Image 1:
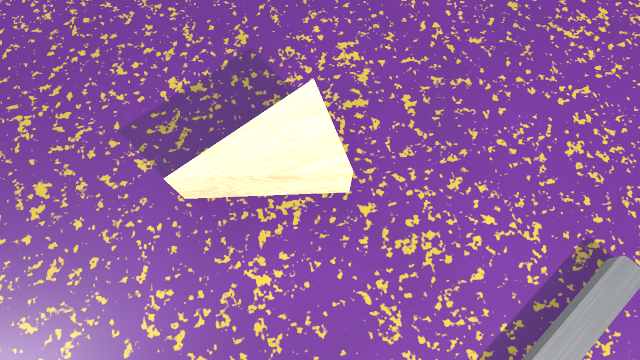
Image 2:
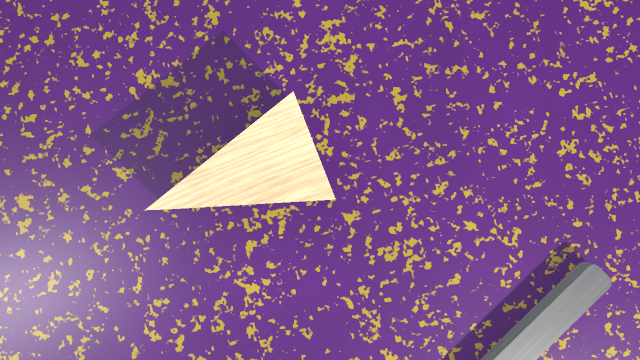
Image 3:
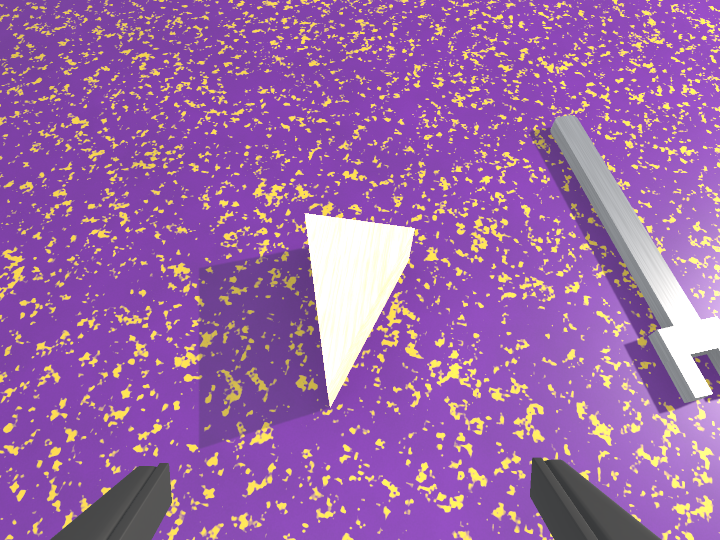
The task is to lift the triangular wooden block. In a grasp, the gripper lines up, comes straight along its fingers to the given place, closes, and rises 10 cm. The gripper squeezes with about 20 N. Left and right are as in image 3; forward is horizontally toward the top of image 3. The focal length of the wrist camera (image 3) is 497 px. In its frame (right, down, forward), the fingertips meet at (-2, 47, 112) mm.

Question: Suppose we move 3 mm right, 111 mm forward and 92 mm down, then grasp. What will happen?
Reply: It's held firmly, and lifts cleanly.

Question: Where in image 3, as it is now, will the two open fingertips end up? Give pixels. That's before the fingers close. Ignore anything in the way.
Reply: (278, 262) and (441, 261)

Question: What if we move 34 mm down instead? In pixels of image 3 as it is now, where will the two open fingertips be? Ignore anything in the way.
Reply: (209, 496) and (493, 492)

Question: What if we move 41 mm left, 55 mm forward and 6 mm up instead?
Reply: (48, 256) and (351, 254)
